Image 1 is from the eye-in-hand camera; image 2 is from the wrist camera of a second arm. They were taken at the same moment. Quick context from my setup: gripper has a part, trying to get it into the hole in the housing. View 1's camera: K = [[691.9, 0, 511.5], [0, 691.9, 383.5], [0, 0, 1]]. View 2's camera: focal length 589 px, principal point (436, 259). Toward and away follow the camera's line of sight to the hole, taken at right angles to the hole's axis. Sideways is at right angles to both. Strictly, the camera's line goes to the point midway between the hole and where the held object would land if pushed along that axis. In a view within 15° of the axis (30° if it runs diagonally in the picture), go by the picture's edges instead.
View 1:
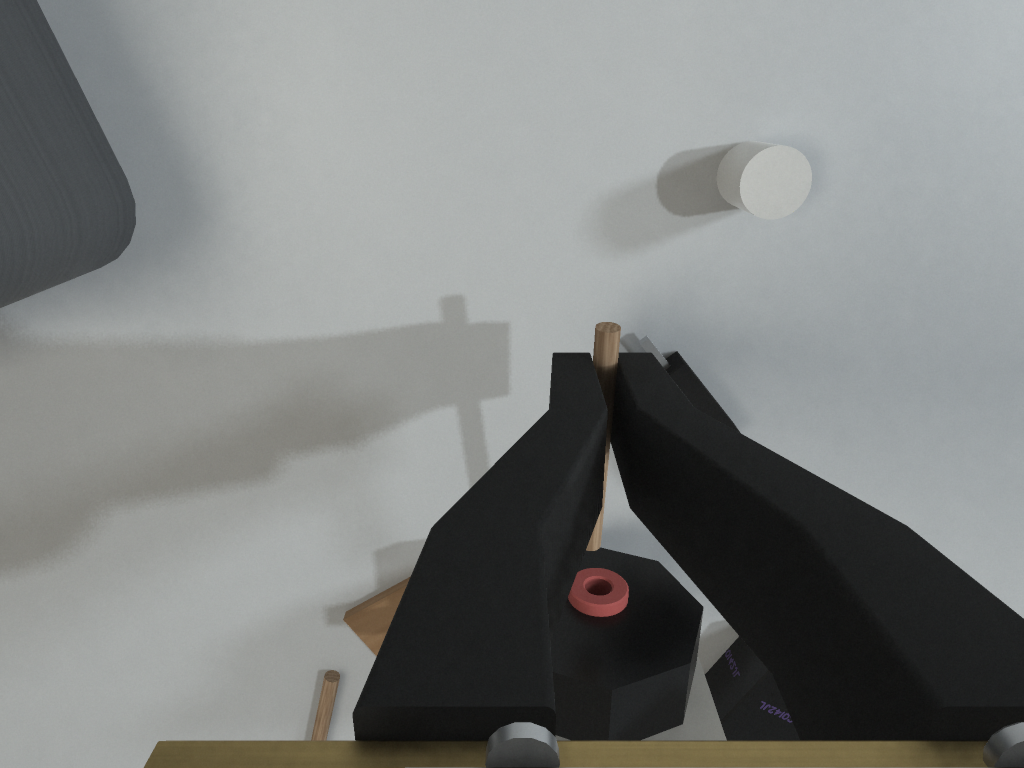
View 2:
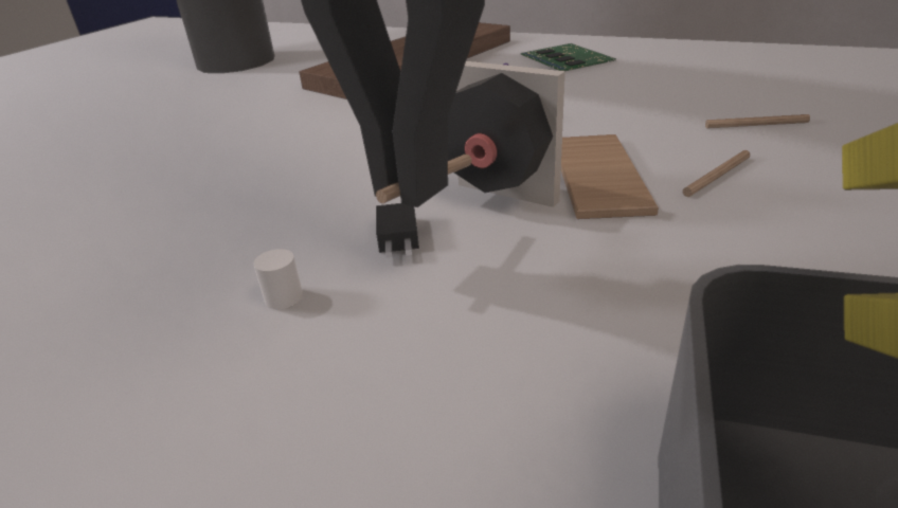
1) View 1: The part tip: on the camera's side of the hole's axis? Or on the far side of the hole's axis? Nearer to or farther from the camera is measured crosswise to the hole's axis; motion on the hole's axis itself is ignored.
camera's side
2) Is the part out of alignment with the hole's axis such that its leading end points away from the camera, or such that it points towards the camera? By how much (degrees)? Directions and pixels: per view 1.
away, 8.4°
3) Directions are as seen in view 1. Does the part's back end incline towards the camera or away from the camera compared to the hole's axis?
towards
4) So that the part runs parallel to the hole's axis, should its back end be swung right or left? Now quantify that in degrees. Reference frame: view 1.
left, 1.4°
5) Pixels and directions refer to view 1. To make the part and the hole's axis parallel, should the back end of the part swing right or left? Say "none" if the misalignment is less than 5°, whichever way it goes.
none
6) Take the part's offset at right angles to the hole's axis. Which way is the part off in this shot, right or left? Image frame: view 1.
It's off to the left.
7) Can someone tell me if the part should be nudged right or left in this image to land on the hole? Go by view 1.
It should be nudged right.
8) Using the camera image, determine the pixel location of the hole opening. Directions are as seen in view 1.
(598, 585)
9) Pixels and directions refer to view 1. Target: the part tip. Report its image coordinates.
(590, 543)
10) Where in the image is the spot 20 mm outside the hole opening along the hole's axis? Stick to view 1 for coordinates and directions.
(602, 512)
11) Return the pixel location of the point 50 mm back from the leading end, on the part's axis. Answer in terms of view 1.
(606, 345)
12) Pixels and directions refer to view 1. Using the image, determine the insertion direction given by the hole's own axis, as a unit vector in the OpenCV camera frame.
[0.00, 0.93, 0.38]
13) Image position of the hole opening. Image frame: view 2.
(478, 152)
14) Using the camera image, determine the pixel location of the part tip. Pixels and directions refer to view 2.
(466, 160)
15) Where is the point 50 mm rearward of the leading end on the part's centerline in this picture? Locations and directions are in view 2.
(388, 193)
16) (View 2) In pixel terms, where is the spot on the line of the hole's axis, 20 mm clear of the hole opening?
(452, 170)
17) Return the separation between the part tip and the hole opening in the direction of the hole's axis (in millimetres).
13.5 mm
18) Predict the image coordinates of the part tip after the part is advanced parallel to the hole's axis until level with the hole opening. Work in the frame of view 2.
(483, 148)
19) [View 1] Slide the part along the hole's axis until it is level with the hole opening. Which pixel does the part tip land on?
(587, 592)
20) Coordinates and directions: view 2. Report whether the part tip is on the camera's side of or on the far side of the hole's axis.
camera's side
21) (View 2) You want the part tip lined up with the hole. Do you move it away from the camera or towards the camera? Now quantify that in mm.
away, 3.7 mm
